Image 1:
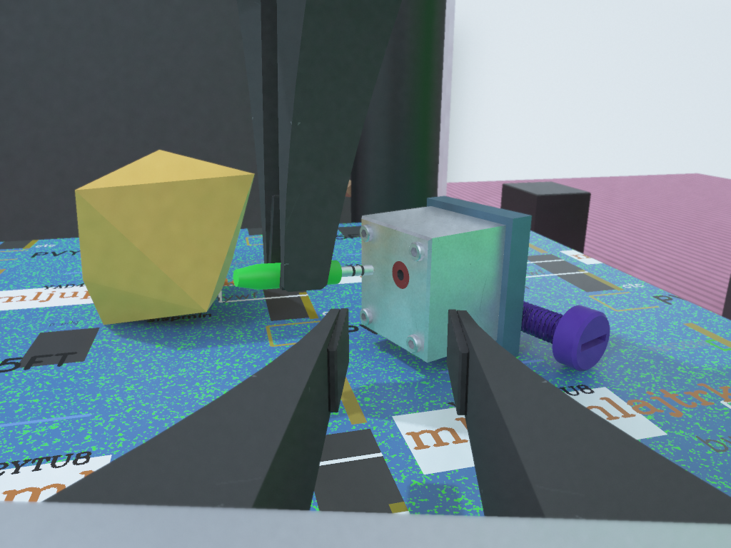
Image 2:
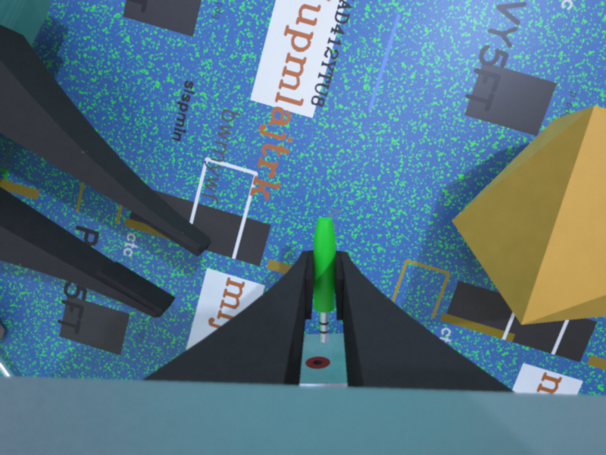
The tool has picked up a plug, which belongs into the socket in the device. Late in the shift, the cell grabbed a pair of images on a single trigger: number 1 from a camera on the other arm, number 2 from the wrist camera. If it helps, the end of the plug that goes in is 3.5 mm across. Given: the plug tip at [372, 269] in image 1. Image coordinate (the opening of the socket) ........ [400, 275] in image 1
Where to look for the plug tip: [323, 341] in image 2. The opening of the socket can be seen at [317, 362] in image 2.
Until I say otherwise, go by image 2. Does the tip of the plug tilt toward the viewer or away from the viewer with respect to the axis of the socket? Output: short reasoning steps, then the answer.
If it were straight, the plug would be seen about 65° from end-on
It's seen about 59° from end-on
Its tail end leans 65 - 59 = 6° toward the viewer, so its tip points away from the viewer
So: away
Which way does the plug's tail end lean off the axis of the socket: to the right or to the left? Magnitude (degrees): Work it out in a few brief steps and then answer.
Tip at [323, 341]
30 mm back along its center line: [324, 267]
If it were straight, that would be at [319, 265]
The difference has a component of 4.3 px to the right
At about 2.71 px/mm, that's 4.3 / 2.71 = 1.6 mm
Its tail end leans asin(1.6 / 30) = 3° that way, so its tip points to the left
So: right, 3°
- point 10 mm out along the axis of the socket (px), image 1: [377, 279]
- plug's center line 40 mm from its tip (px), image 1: [261, 276]
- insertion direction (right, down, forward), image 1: [0.83, -0.17, 0.53]
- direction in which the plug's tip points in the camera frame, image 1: [0.86, -0.06, 0.51]
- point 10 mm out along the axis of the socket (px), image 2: [316, 338]
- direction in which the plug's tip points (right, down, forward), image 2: [0.01, 0.97, 0.24]
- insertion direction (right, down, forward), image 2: [0.06, 0.99, 0.14]
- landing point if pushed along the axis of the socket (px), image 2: [325, 365]
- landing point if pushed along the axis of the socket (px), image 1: [395, 265]
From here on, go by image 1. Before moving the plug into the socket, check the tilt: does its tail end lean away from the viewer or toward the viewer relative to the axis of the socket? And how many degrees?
away, 1°
